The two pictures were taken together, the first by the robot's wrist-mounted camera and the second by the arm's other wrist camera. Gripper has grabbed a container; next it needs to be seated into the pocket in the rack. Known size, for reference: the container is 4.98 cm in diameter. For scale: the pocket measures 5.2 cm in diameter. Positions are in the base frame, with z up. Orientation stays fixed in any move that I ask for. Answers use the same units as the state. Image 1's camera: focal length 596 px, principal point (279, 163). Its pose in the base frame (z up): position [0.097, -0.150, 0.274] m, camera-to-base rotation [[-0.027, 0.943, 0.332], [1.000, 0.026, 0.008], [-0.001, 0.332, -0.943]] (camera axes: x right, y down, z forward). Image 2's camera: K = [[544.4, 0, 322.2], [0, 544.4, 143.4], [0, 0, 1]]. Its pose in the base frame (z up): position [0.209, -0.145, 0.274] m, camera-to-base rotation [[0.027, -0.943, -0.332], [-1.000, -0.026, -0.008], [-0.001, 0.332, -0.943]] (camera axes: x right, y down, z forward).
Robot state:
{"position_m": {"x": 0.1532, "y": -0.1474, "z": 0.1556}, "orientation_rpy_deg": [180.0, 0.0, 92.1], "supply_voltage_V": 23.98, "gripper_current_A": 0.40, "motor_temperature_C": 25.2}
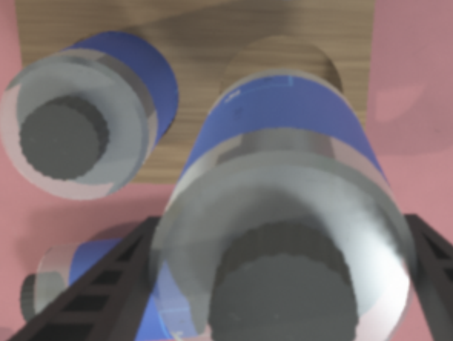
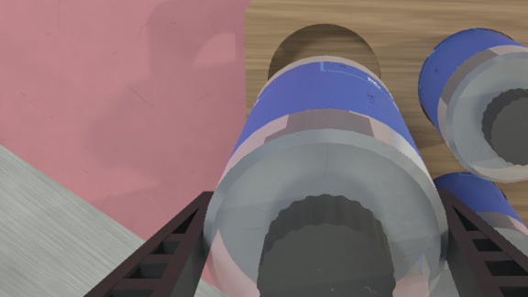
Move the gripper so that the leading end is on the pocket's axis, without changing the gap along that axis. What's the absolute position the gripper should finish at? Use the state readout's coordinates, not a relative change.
{"x": 0.1537, "y": -0.1474, "z": 0.1556}

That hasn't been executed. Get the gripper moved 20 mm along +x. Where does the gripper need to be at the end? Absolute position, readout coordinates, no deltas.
{"x": 0.1732, "y": -0.1474, "z": 0.1556}
